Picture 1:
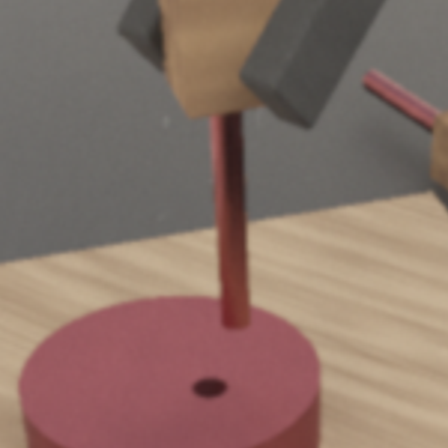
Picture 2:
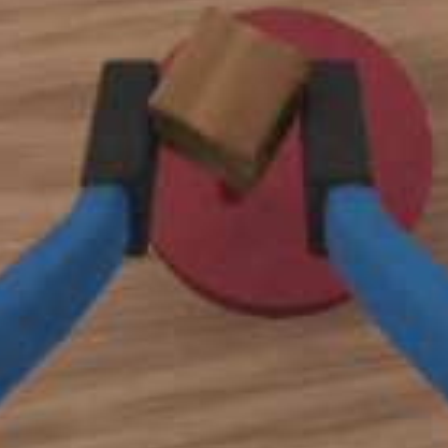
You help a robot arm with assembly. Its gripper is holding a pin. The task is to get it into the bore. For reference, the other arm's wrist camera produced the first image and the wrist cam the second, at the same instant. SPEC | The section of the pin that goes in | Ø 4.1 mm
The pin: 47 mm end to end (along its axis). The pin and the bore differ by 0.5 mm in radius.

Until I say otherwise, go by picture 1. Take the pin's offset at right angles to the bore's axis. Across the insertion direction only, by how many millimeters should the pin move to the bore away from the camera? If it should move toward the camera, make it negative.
-4 mm

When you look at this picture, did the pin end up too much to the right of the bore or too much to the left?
right

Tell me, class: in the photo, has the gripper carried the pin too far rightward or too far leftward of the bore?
It has carried it too far rightward.
